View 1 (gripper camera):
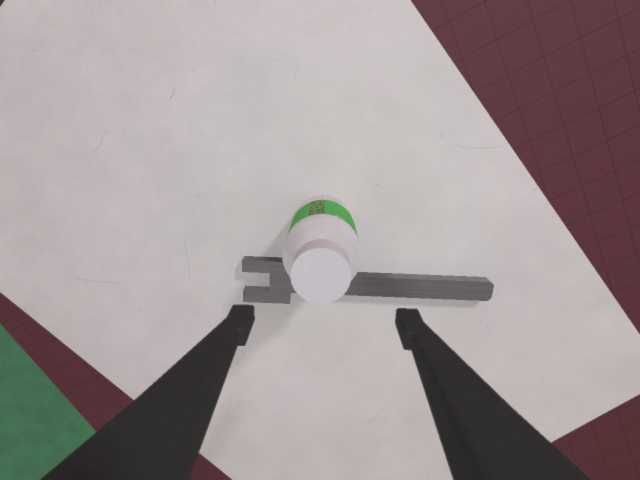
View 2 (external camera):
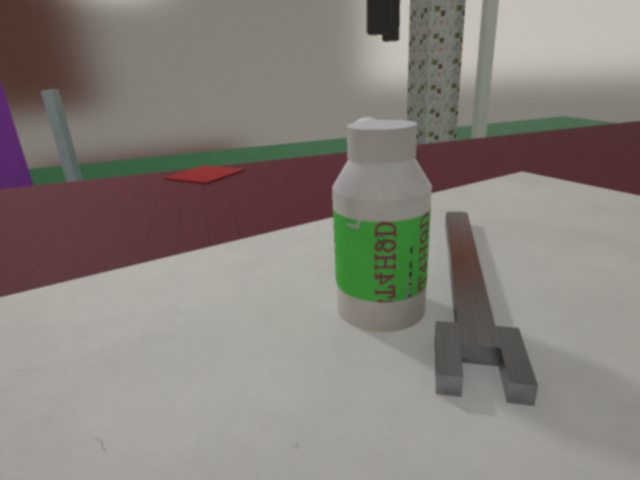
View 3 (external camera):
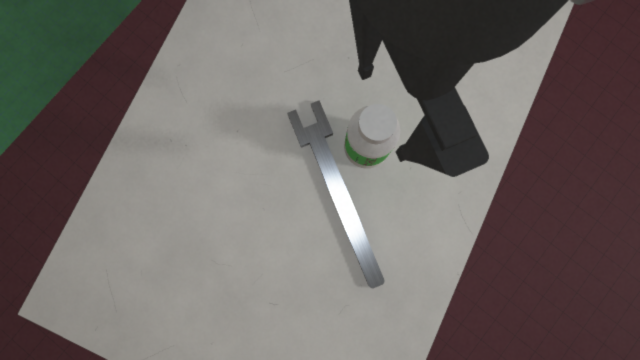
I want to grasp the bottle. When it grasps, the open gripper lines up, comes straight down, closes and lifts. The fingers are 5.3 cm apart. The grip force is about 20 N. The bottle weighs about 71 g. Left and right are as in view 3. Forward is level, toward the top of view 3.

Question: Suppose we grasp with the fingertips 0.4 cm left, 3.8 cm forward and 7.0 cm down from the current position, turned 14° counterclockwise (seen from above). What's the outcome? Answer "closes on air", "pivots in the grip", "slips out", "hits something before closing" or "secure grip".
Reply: hits something before closing
